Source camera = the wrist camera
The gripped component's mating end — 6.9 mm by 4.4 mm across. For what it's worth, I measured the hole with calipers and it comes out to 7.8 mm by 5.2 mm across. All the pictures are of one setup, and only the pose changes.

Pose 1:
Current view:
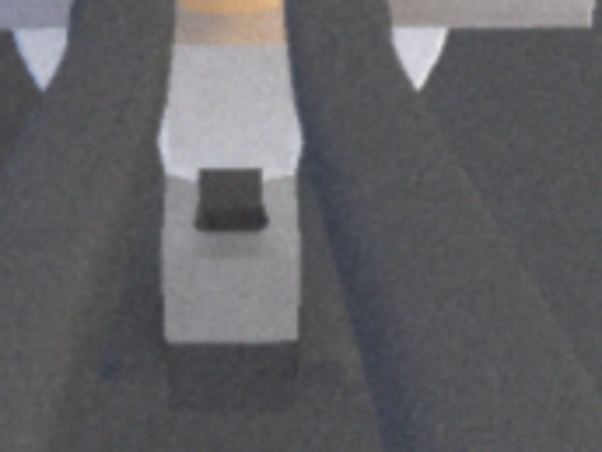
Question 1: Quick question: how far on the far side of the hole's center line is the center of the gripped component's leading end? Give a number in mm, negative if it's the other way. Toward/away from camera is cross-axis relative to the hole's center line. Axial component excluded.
0.0
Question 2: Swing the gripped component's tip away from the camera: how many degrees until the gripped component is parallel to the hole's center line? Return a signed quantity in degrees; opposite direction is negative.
0
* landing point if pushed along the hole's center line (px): x=230, y=209

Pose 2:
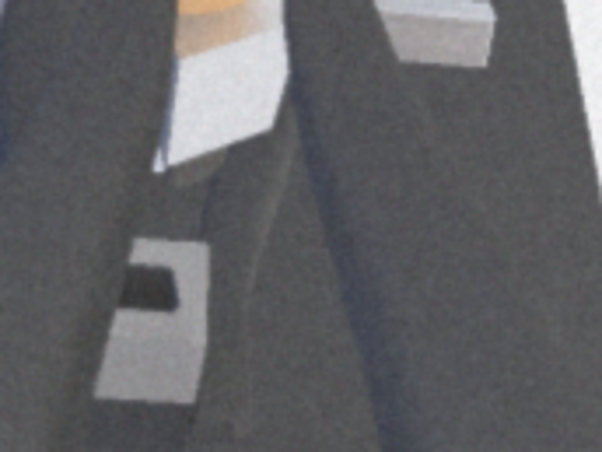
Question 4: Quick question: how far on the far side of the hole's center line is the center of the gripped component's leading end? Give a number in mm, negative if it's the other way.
2.7
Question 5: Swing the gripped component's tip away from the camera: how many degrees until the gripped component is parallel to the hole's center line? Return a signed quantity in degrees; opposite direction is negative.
0
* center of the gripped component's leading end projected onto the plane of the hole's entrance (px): x=170, y=269
